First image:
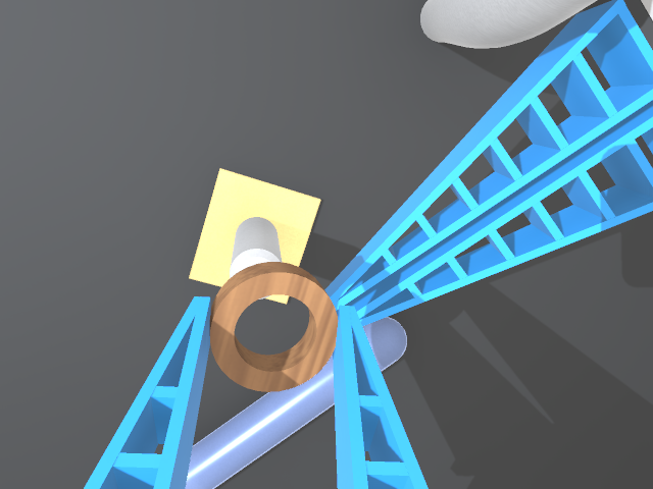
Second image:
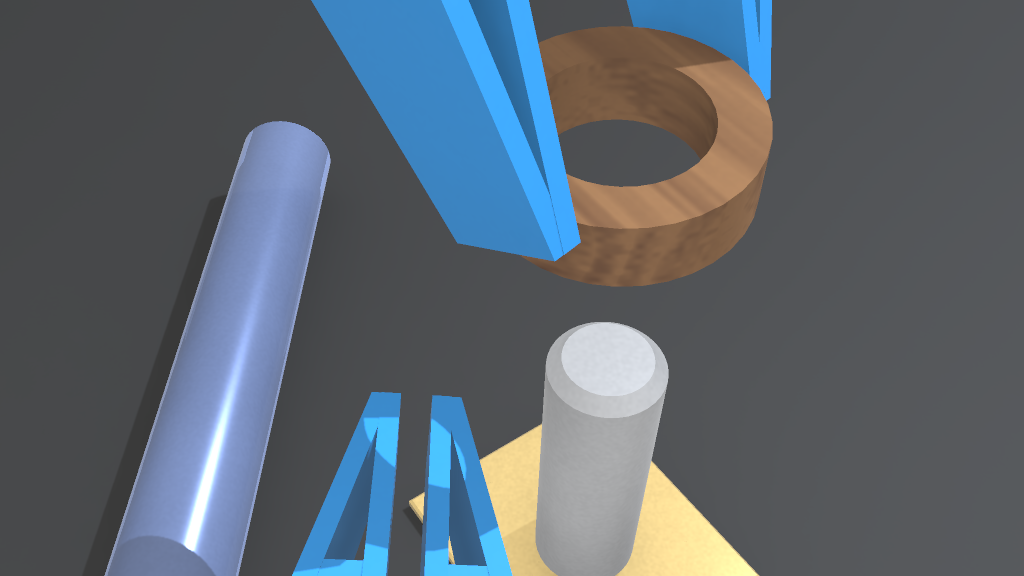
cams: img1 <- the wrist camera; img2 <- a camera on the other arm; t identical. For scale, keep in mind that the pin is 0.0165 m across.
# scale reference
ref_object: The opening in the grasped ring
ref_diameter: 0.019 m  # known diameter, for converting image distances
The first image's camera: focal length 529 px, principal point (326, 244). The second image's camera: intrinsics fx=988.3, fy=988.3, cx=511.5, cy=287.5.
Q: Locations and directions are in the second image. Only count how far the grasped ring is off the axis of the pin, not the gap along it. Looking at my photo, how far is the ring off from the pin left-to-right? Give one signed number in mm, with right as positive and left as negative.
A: -2 mm
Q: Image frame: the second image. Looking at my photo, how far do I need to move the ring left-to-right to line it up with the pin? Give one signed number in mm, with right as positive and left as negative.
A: +2 mm
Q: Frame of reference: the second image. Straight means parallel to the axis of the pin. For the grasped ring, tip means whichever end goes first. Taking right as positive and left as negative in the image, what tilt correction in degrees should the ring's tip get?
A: -2°
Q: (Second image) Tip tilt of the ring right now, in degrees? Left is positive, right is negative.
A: -2°
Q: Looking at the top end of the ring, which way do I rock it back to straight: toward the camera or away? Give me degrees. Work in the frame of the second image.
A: Away from the camera, 5°
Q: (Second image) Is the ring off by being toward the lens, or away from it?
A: Toward the lens, 3 mm.
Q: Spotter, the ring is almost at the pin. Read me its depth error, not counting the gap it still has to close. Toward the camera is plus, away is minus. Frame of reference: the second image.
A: +3 mm
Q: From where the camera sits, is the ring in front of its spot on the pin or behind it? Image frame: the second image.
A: in front
